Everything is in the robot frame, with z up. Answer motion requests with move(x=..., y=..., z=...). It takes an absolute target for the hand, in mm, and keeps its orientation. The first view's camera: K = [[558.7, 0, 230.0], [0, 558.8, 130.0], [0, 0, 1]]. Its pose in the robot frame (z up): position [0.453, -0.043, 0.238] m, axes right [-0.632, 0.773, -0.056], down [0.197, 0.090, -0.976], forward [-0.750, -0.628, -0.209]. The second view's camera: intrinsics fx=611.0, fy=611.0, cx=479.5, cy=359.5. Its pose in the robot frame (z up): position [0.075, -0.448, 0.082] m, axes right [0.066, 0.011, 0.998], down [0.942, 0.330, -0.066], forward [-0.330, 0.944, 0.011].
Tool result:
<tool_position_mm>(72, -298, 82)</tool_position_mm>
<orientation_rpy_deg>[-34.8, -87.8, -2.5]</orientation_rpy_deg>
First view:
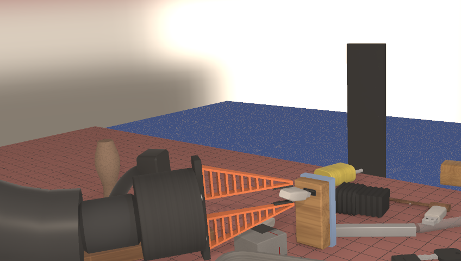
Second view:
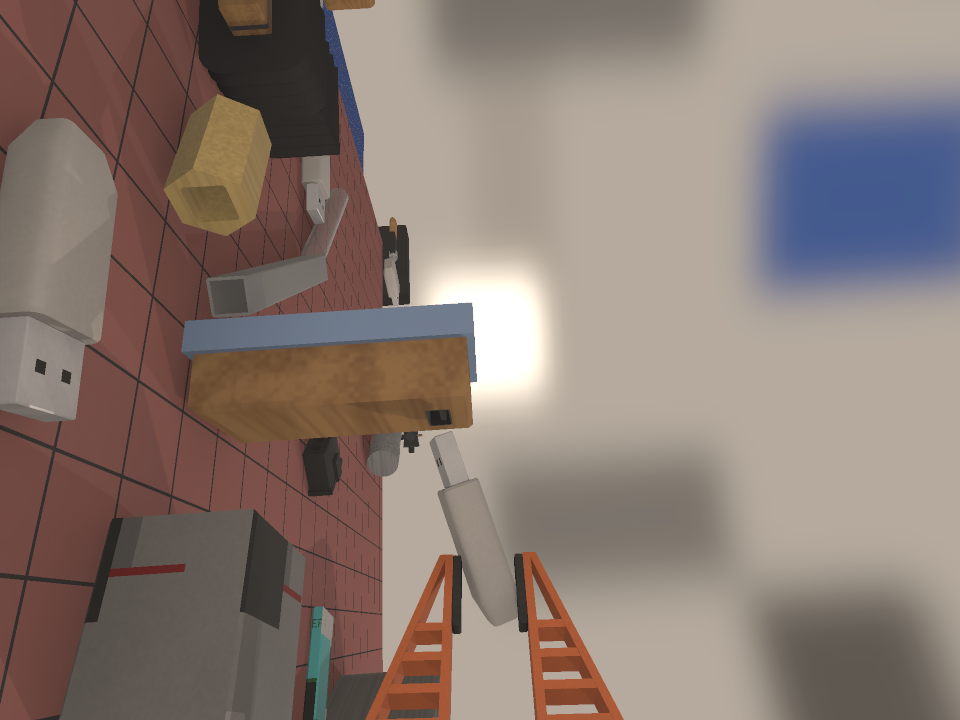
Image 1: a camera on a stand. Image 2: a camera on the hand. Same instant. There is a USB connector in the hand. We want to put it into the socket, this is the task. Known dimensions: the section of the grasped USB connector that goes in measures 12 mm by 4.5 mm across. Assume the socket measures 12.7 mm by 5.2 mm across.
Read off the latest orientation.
[-34.8, -87.8, -2.5]
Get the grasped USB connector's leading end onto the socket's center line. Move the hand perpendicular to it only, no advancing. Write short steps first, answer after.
Now at (72, -298, 82)
Move by (0, 2, 0)
x: 72 + 0 = 72
y: -298 + 2 = -296
z: 82 + 0 = 82
=> move(x=72, y=-296, z=82)
